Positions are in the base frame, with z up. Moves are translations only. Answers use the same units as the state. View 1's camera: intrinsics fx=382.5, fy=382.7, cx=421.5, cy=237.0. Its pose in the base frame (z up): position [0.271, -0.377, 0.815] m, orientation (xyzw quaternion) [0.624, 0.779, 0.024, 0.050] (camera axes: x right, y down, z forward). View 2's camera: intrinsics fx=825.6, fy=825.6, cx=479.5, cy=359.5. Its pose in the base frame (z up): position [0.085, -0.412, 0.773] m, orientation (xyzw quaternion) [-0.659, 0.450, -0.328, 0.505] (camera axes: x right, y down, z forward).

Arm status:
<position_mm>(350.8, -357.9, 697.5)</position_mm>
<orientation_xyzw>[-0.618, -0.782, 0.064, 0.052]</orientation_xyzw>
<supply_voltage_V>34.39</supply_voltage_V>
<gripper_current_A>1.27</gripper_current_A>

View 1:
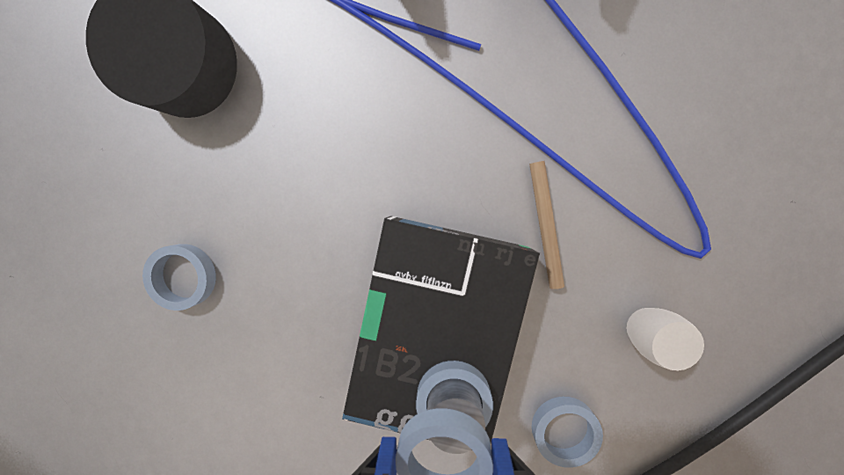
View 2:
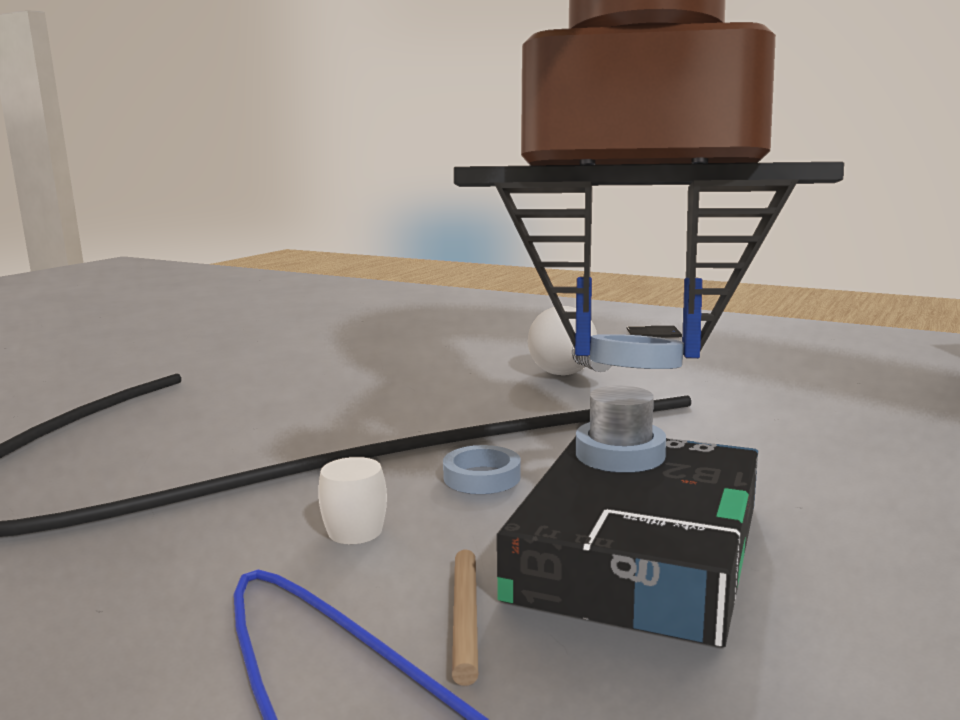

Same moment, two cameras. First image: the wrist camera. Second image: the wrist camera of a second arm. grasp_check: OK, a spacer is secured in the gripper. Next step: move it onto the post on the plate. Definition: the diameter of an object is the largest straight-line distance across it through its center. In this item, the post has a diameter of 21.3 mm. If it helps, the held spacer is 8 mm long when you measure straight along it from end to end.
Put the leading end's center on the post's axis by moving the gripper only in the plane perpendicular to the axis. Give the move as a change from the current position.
(-1.0, 4.1, 0.0)
